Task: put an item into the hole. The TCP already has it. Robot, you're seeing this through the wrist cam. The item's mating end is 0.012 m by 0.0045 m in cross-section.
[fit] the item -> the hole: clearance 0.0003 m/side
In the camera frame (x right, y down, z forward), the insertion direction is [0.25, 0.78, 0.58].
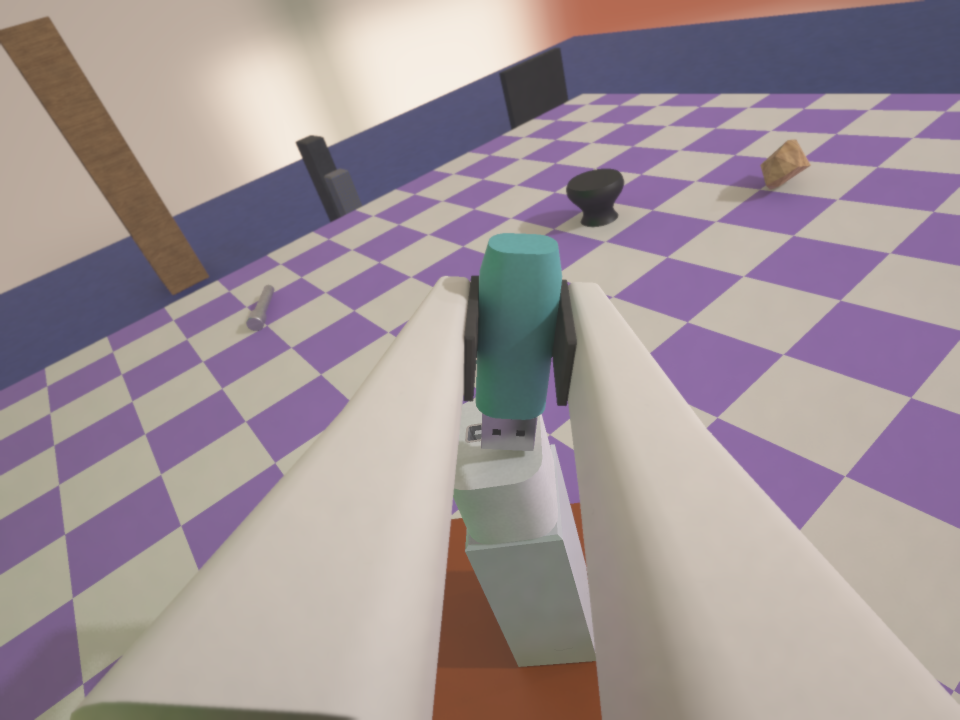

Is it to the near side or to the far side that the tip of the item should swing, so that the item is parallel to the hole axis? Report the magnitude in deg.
near side, 4°
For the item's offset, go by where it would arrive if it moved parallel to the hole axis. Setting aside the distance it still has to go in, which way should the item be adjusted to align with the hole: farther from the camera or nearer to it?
Farther
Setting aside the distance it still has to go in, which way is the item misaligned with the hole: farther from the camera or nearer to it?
Nearer
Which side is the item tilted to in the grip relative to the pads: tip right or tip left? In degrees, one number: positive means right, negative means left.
0
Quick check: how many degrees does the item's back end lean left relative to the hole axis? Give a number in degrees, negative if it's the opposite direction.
-16
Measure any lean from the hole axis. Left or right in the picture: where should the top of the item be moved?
Left
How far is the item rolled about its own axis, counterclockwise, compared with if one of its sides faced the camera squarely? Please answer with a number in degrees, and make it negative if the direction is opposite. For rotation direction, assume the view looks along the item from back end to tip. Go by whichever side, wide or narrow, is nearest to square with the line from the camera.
3
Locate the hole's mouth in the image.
(492, 430)
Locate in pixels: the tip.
(507, 443)
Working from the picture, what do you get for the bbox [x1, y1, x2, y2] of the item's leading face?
[480, 435, 533, 452]
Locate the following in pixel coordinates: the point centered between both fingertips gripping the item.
(516, 307)
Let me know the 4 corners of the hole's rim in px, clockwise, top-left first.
(468, 426), (517, 419), (517, 433), (467, 441)
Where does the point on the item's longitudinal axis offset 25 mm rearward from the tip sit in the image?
(514, 356)
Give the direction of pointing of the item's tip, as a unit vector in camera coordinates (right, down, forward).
[-0.03, 0.80, 0.61]
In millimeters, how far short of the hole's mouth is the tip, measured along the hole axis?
3.0 mm
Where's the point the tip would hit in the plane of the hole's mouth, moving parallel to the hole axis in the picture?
(510, 452)
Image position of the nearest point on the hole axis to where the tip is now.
(489, 421)
